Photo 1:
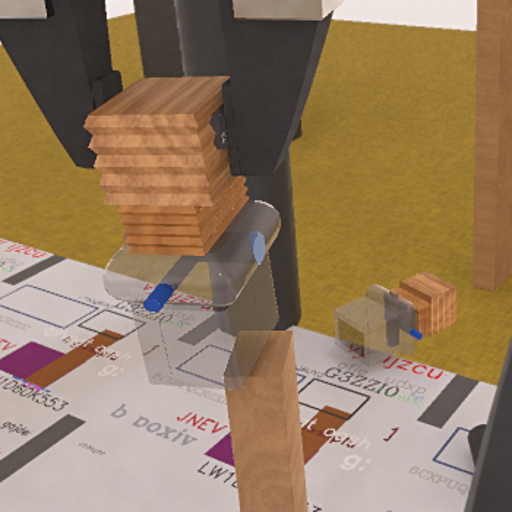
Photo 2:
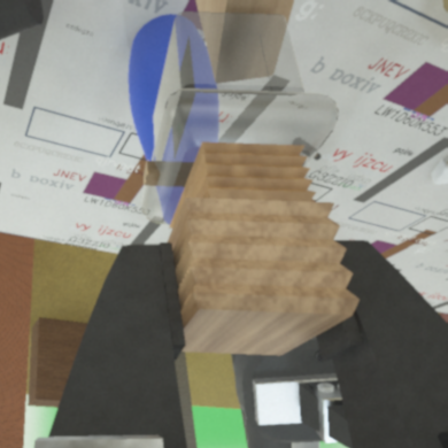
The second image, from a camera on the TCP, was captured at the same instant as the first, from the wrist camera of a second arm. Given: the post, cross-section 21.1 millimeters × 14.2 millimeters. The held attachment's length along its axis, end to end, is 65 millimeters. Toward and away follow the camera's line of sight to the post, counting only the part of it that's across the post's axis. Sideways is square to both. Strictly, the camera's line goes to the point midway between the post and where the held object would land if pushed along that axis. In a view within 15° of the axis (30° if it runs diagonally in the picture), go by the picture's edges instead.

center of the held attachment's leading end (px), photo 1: (217, 349)
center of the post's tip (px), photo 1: (259, 352)
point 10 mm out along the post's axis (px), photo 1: (255, 317)
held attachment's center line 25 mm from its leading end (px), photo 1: (198, 259)
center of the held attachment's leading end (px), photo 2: (211, 74)
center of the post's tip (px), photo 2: (252, 40)
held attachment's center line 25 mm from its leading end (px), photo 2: (222, 156)
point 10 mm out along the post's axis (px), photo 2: (261, 68)
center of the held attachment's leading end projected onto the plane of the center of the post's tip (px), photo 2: (208, 63)
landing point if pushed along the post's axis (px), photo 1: (218, 362)
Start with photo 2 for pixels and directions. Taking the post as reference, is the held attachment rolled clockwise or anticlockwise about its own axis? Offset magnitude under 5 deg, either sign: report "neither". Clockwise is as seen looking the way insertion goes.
clockwise
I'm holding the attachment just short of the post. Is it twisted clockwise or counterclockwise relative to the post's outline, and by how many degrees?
Clockwise, 10 degrees.
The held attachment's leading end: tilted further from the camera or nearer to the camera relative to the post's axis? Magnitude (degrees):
2 deg nearer
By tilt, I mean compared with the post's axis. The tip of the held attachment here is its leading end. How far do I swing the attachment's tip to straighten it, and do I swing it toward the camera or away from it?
2°, away from the camera
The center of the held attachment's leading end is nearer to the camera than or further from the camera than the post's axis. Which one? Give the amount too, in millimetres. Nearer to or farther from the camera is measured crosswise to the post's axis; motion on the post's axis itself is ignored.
1 mm further
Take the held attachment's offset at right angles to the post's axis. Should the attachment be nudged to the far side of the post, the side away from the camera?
No
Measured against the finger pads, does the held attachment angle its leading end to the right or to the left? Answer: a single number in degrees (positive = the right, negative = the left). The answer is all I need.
3
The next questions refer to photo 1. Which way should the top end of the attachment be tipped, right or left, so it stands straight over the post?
It should be tipped right.
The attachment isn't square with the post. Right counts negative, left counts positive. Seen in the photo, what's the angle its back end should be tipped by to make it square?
-3°
